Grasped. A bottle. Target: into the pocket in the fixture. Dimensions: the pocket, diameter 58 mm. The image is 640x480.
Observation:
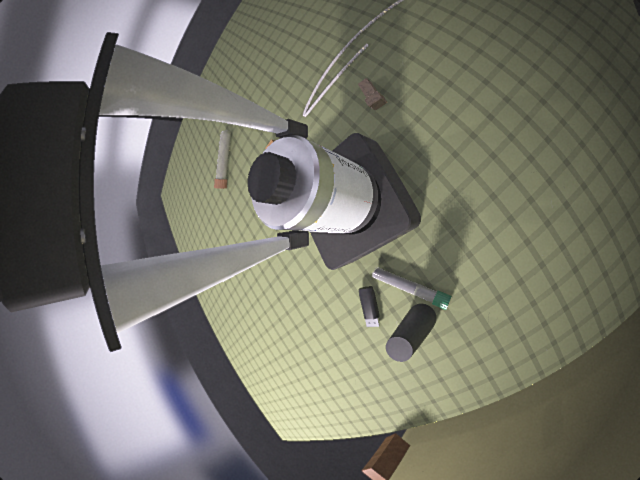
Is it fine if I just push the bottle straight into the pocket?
No. Swing the bottle's rear end 7.8° toward the bottom of the picture, pivoting on its leading end. Shift the bottle 1.1 mm toward the bottom of the picture. Then slide it straight in.
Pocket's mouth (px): (349, 199)
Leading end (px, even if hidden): (347, 198)
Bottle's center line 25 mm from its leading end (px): (329, 193)
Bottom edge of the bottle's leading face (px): (344, 230)
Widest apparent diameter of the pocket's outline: 69 px
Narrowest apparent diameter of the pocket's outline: 59 px
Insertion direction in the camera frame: [0.62, -0.13, 0.77]
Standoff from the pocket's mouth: 3.8 mm
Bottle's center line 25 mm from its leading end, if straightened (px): (329, 198)
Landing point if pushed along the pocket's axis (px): (349, 198)
